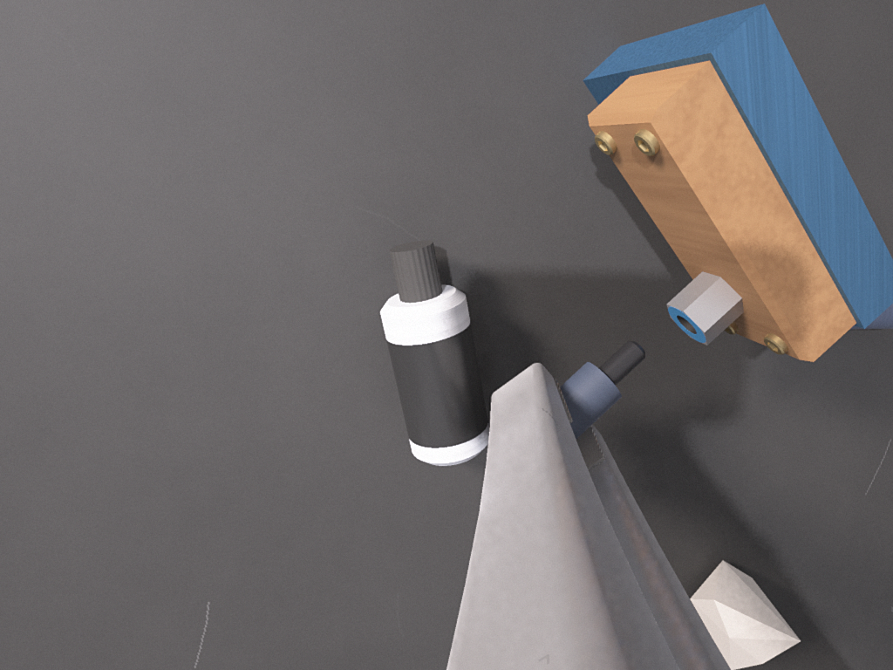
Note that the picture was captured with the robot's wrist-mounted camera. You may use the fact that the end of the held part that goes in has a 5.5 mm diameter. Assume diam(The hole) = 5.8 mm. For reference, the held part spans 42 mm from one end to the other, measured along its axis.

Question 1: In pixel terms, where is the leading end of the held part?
[638, 347]
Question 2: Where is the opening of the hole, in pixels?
[686, 324]
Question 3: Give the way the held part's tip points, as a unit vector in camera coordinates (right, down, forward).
[0.74, -0.67, 0.05]
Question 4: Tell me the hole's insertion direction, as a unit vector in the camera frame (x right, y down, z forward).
[0.74, -0.68, -0.01]
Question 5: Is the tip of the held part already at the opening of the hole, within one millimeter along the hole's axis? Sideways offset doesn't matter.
No
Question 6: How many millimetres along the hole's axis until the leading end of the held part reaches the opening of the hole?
11 mm
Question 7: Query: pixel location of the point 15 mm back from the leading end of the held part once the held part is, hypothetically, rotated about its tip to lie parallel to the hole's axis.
[590, 391]
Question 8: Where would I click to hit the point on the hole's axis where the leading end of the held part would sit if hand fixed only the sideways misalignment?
[650, 357]
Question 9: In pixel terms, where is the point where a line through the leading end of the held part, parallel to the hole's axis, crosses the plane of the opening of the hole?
[674, 314]
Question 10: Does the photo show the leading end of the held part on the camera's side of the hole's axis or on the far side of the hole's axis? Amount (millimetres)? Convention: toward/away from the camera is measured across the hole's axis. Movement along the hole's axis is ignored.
1 mm to the far side
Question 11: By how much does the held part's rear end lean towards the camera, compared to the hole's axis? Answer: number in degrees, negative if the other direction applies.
3
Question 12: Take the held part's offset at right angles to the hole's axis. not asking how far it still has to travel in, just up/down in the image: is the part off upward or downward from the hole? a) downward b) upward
b
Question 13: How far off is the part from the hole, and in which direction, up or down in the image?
3 mm up
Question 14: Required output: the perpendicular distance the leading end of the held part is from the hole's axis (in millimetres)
4
